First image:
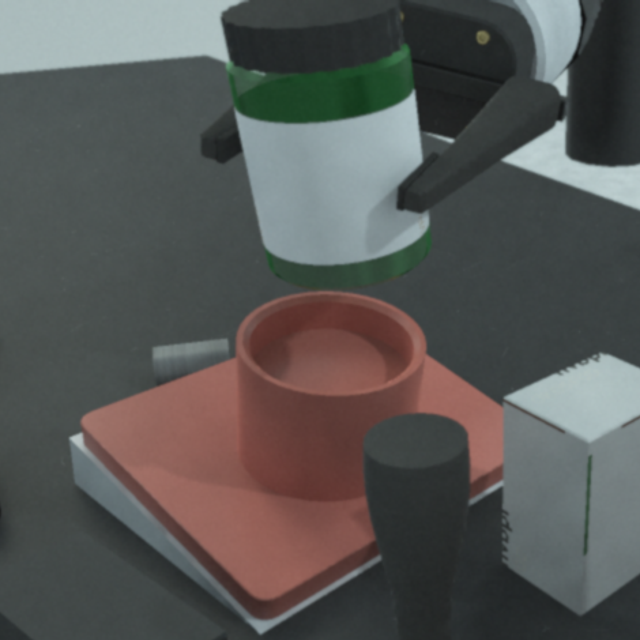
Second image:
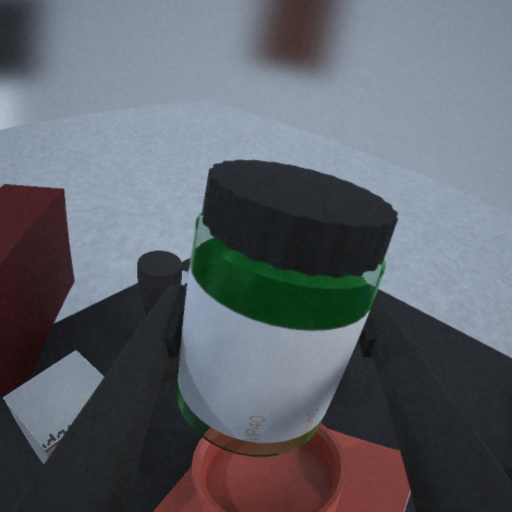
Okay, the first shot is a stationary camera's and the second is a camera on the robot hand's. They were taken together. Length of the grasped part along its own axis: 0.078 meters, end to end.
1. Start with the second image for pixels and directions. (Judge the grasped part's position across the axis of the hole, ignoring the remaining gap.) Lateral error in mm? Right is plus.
-6.1 mm
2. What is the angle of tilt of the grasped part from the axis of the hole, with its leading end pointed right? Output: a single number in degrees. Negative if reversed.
-12
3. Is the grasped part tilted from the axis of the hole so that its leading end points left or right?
left
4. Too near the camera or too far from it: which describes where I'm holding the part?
Too far from it.
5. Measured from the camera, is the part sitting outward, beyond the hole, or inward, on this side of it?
Outward
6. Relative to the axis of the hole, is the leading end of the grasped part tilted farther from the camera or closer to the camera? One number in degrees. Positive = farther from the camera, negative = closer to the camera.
-1
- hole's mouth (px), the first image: (333, 339)
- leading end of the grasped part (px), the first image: (351, 255)
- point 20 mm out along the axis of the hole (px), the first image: (336, 290)
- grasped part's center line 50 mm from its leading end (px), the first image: (327, 105)
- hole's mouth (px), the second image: (268, 463)
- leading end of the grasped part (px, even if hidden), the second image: (250, 399)
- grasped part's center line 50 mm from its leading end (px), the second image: (281, 282)
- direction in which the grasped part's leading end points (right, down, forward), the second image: [-0.22, 0.90, 0.38]
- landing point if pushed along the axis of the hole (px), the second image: (253, 455)
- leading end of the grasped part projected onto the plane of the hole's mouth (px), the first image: (345, 350)
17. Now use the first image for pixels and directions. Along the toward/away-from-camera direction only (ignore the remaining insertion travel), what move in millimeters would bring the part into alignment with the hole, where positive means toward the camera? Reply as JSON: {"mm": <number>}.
{"mm": -6.2}
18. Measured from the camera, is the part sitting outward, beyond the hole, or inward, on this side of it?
Inward
